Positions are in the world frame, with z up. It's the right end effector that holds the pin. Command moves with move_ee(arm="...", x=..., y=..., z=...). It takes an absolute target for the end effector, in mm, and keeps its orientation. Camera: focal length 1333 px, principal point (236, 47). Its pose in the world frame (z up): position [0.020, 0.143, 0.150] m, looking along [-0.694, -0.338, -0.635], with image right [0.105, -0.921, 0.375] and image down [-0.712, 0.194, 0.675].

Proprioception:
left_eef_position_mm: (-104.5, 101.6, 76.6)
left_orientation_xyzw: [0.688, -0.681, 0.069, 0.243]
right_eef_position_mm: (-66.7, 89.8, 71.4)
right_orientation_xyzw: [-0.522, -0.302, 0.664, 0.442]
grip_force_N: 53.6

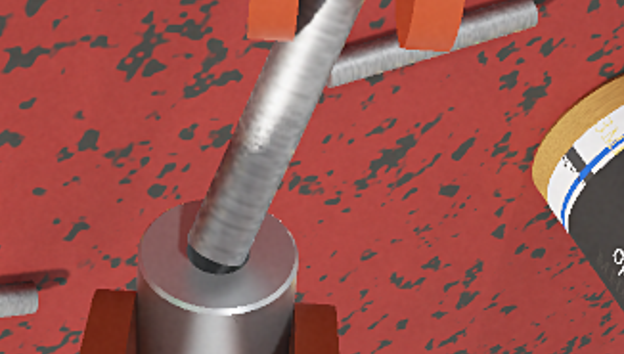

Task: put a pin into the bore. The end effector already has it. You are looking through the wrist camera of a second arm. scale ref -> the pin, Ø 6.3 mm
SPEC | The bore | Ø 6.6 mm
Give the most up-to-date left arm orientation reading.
[0.688, -0.681, 0.069, 0.243]
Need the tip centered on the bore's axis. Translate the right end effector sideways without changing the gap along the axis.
move_ee(arm="right", x=-66.9, y=89.0, z=70.3)
